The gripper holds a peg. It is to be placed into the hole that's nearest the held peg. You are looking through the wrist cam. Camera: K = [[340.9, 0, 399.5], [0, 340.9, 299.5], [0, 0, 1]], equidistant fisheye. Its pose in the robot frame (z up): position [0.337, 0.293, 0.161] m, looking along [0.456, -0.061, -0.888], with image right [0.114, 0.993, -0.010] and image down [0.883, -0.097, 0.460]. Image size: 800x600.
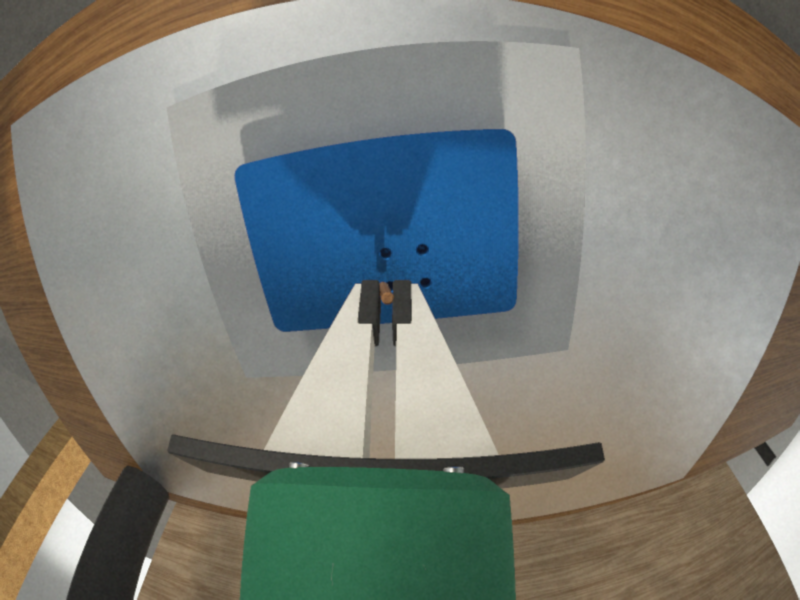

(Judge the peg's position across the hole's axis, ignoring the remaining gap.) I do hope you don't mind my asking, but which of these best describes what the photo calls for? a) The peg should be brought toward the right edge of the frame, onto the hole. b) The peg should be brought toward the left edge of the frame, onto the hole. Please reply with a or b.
a
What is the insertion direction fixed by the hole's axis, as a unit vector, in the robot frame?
[0.00, 0.00, -1.00]
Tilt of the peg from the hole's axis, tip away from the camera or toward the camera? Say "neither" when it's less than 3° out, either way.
Away
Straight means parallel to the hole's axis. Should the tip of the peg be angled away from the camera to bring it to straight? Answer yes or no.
no
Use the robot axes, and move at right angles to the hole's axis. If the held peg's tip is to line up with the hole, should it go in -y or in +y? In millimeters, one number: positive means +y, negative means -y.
2.6
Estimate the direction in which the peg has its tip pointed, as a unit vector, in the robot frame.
[0.29, -0.14, -0.95]
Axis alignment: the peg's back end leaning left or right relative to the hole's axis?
Right
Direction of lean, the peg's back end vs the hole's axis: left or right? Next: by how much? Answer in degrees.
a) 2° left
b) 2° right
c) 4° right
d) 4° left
c
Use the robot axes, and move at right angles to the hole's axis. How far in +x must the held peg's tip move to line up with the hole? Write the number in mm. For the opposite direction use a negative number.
2.5
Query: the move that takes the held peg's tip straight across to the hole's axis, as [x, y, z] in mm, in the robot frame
[2.5, 2.6, 0.0]
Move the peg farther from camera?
Yes
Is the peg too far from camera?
No
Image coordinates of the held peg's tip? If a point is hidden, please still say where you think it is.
(383, 286)
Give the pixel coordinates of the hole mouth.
(390, 286)
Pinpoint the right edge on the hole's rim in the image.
(395, 287)
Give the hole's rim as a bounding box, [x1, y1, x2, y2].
[385, 281, 395, 291]
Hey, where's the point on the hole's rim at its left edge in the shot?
(385, 286)
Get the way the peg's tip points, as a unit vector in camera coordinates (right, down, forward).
[-0.10, -0.17, 0.98]
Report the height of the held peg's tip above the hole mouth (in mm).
4.8
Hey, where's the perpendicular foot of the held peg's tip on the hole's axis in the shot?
(389, 291)
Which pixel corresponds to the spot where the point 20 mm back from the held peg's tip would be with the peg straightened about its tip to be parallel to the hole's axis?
(380, 309)
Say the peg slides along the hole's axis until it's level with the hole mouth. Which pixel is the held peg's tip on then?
(383, 282)
